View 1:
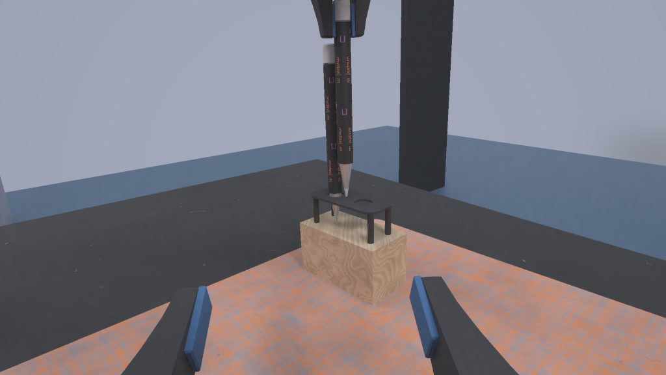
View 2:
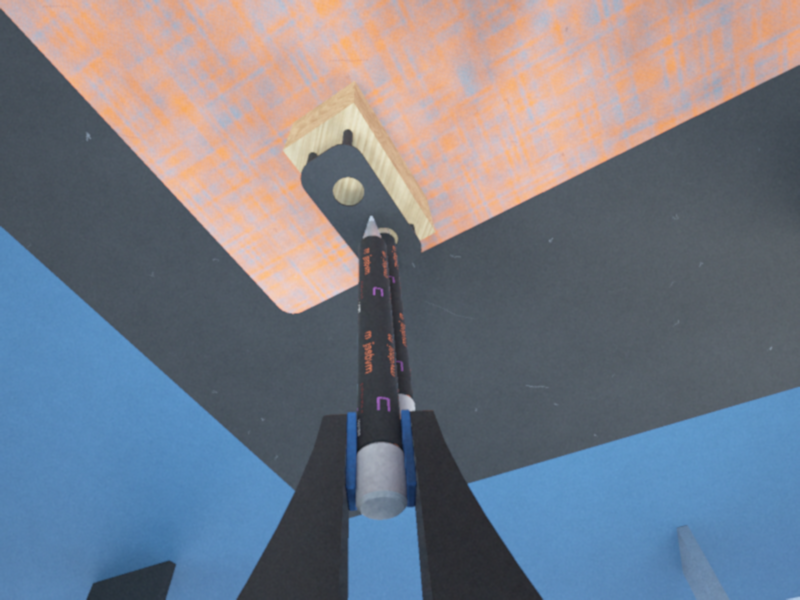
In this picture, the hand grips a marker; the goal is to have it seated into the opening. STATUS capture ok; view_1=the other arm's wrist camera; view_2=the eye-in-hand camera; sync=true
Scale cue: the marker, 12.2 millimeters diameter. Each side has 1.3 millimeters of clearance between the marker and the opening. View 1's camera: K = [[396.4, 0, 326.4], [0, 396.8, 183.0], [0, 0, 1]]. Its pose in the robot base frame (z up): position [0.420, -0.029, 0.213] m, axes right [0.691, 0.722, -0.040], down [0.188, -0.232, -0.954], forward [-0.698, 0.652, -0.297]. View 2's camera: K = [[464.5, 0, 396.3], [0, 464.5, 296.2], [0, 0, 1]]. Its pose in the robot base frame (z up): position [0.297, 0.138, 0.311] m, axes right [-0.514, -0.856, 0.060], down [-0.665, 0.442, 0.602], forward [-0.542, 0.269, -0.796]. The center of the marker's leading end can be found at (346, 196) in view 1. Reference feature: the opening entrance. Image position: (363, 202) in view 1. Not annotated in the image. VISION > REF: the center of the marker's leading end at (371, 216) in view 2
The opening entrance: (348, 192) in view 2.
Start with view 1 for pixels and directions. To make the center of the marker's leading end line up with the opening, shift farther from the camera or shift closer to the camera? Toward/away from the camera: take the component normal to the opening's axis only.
closer

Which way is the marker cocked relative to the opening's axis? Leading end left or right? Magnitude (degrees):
0 degrees
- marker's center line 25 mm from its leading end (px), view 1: (345, 166)
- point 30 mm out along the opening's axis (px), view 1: (362, 165)
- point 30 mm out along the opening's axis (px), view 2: (347, 222)
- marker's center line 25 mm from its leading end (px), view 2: (372, 243)
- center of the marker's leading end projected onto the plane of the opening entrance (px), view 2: (371, 214)
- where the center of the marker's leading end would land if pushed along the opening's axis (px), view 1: (346, 198)

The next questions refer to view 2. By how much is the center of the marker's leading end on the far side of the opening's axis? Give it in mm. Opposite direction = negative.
+12

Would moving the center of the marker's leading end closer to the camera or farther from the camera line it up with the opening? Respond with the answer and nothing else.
closer
